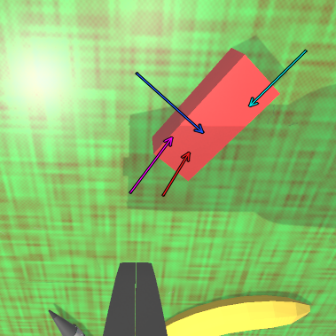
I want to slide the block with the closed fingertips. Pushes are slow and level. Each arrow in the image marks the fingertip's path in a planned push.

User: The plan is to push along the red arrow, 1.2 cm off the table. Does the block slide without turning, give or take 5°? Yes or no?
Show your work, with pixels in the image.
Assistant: The push goes from (163, 195) to (188, 152).
In the image, it goes mostly up.
The center of mass is at (208, 117).
The push's line passes through the center of mass.
Pushing up, through the center of mass, slides it with almost no turn.
Answer: Yes
